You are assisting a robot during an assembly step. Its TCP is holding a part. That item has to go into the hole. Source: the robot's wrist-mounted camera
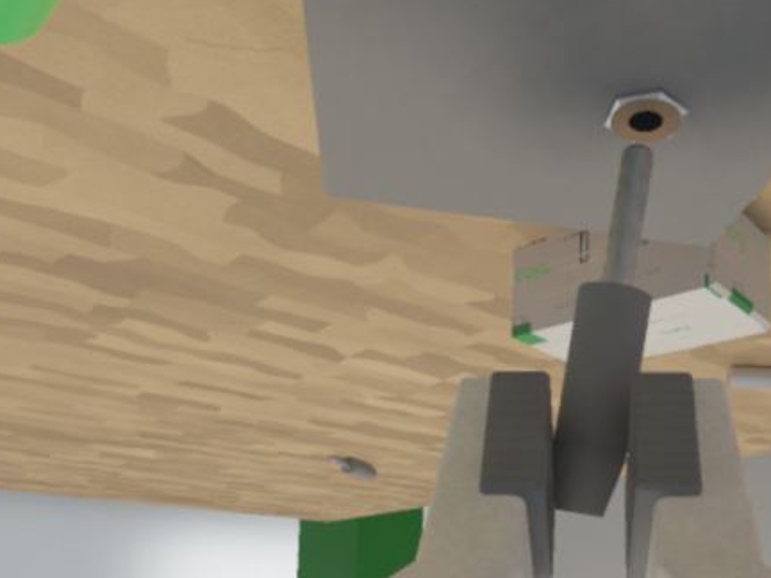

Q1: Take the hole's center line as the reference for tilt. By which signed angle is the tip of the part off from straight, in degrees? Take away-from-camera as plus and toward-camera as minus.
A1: -7°
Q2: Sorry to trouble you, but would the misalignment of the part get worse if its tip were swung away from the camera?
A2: No
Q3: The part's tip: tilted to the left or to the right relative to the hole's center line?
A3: Right
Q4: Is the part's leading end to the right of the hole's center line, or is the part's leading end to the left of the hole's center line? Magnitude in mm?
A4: Left, 0.8 mm
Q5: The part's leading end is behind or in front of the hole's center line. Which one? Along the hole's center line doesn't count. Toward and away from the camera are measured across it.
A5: In front
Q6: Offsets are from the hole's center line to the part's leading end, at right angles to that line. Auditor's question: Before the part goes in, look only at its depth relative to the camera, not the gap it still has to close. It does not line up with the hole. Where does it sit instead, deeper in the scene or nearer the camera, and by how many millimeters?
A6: Nearer the camera, 2.8 mm
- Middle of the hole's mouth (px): [645, 121]
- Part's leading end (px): [639, 149]
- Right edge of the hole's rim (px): [663, 120]
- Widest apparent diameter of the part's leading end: 22 px
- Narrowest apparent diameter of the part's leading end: 10 px
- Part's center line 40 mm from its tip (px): [586, 468]
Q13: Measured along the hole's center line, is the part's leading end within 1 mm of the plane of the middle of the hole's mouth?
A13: No
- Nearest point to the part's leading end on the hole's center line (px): [645, 162]
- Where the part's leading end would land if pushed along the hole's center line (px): [639, 107]
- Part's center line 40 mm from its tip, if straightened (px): [638, 468]
